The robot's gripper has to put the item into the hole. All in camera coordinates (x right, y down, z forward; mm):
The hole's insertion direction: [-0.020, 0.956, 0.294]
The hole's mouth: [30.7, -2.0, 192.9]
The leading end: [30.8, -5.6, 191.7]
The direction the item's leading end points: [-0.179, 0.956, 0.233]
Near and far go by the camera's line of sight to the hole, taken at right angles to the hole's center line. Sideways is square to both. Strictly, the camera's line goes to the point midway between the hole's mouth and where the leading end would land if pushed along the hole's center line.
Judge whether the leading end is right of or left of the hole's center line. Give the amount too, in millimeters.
0.0 mm
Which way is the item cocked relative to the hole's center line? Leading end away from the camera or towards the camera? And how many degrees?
Towards, 5°
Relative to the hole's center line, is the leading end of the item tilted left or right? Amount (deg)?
Left, 8°
